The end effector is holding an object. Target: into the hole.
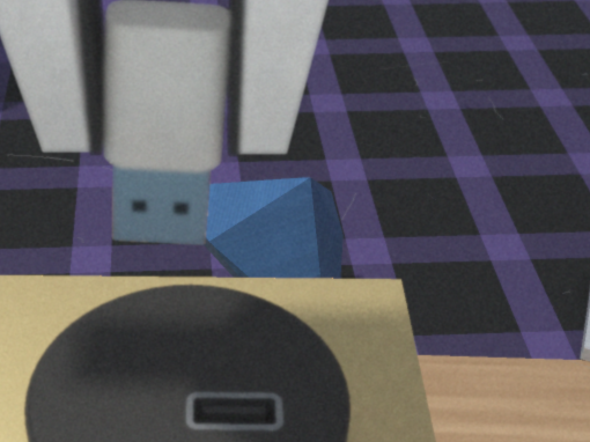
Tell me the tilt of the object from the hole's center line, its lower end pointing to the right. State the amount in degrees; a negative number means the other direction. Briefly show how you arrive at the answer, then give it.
Lower end at (159, 233)
30 mm back along its center line: (168, 18)
If it were straight, that would be at (152, 26)
The difference has a component of 15.4 px to the right
At about 8.89 px/mm, that's 15.4 / 8.89 = 1.7 mm
Its tail end leans asin(1.7 / 30) = 3° that way, so its lower end points to the left
=> -3

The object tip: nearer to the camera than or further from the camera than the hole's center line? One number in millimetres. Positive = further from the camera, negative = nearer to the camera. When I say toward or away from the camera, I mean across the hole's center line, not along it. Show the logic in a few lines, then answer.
Lower end at (159, 233), hole at (234, 411)
Gap along the axis ≈ 35.0 mm
Pushed straight in, it lands at (165, 408)
Its miss has a component of 3.0 px further from the camera
Scale that way ≈ 5.07 px/mm
Offset = 3.0 / 5.07 = 0.6 mm
=> 0.6

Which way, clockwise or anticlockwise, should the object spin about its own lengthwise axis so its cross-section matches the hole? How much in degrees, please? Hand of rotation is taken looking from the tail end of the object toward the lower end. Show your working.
Across its lower end, its midline runs from (113, 231) to (205, 235)
Matched to the hole, that would run from (113, 231) to (205, 235)
So it's rolled about 0°
=> 0°

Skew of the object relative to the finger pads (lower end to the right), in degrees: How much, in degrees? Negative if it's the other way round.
-3

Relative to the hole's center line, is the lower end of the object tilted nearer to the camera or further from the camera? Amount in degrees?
nearer, 4°

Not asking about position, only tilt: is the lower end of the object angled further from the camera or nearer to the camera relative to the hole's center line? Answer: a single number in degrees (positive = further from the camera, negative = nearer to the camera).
-4

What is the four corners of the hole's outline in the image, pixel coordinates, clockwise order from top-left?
(193, 397), (275, 398), (276, 425), (192, 424)

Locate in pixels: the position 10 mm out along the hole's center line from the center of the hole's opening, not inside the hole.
(235, 366)

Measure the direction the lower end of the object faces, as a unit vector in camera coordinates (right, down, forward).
[-0.06, 0.81, 0.58]
